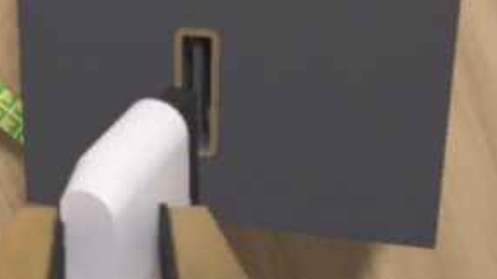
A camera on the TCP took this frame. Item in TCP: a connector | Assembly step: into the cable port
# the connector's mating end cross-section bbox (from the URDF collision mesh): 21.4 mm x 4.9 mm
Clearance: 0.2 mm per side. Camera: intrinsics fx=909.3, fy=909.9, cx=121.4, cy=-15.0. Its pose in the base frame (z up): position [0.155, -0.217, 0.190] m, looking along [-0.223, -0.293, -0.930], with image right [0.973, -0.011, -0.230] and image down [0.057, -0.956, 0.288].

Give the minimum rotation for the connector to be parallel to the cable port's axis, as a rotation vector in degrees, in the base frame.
[-6, 15, 0]
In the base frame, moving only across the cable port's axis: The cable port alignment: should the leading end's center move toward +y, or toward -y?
+y
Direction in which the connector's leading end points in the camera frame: [0.47, -0.36, 0.81]
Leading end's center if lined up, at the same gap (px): (184, 123)
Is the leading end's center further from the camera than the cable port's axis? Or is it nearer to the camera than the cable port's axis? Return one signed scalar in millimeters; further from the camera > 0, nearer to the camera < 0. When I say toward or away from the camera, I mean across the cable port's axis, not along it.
+3.6
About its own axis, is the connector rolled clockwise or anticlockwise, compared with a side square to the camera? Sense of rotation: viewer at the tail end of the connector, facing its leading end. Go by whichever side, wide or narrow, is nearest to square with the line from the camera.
Anticlockwise
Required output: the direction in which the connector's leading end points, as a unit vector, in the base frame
[0.26, 0.10, -0.96]
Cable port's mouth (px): (196, 93)
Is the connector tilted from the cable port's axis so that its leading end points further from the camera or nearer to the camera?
Nearer
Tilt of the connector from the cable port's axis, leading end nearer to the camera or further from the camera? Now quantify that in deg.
10 degrees nearer
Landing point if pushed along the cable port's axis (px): (196, 113)
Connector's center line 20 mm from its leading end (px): (129, 211)
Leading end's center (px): (185, 144)
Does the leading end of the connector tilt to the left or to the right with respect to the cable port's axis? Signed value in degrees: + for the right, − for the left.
+12
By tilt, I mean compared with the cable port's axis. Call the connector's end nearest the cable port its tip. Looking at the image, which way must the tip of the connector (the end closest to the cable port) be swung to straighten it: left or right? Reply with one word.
left
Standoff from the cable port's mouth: 12.4 mm
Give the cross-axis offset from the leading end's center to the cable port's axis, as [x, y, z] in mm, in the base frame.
[-0.1, 3.8, 0.0]
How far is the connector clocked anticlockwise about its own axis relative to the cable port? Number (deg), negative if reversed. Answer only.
0
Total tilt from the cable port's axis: 16 degrees
